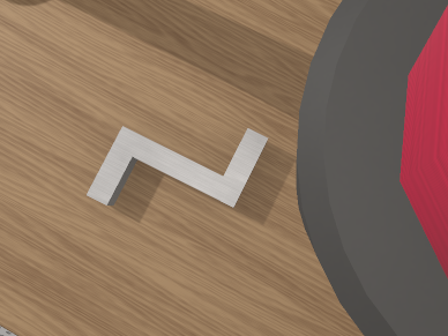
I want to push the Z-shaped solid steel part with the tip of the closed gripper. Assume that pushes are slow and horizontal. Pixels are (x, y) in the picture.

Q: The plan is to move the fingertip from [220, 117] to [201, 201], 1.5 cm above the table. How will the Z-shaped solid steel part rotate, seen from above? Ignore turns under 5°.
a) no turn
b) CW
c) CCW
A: b
